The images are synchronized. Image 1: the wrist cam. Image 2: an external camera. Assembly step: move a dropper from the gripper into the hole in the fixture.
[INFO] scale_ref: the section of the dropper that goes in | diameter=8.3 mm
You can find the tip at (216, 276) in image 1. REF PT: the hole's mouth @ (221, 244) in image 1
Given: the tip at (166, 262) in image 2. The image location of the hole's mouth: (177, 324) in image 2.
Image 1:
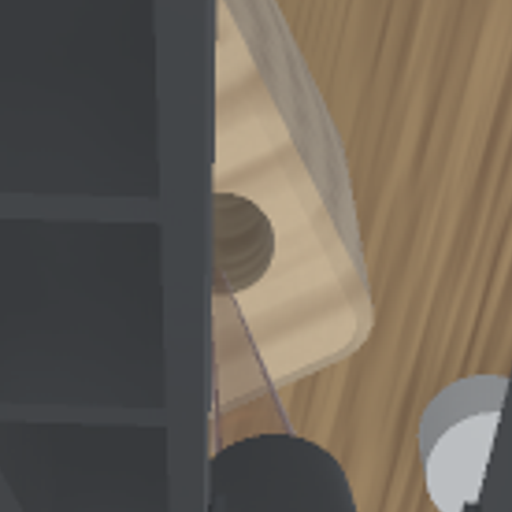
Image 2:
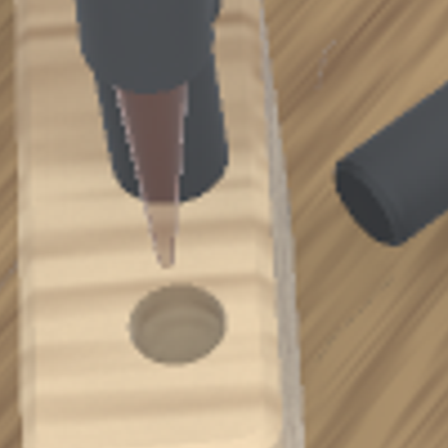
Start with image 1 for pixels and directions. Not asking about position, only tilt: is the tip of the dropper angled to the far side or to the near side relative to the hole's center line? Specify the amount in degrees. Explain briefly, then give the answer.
If it were straight, the dropper would be seen about 22° from end-on
It's seen about 25° from end-on
Its rear end leans 25 - 22 = 3° to the far side, so its tip points to the near side
Final answer: Near side, 3 deg
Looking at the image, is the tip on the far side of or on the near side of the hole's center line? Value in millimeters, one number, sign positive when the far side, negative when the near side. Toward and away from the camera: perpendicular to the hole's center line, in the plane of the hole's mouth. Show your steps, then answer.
Image 1: tip at (216, 276), hole at (221, 244)
Image 2: tip at (166, 262), hole at (177, 324)
Let g be the gap along the axis, d the offset away from image 1's camera, and s the offset to the right in image 1
s ≈ -0.6 mm
In image 1 it looks 3.0 mm out along the axis: 0.36 g + 0.93 d = 3.0
In image 2 it looks 6.8 mm out along the axis: 0.58 g - 0.7 d - 0.43 s = 6.8
Solving: g = 10.3 mm, d = -0.8 mm
Final answer: -0.8
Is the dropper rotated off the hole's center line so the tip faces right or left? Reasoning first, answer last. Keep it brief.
Tip at (216, 276)
30 mm back along its center line: (251, 427)
If it were straight, that would be at (219, 413)
The difference has a component of 31.2 px right
At about 11.85 px/mm, that's 31.2 / 11.85 = 2.6 mm
Its rear end leans asin(2.6 / 30) = 5° that way, so its tip points left
Final answer: Left
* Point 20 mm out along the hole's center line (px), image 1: (223, 324)
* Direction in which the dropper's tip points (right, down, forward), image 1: [-0.09, -0.59, 0.80]
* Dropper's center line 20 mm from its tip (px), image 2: (157, 162)
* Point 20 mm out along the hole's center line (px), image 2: (158, 217)
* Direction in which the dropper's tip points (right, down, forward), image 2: [-0.10, 0.48, 0.87]
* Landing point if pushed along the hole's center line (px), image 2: (176, 317)
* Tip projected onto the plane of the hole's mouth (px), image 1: (215, 236)
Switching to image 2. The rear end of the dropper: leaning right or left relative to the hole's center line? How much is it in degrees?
Right, 3 deg
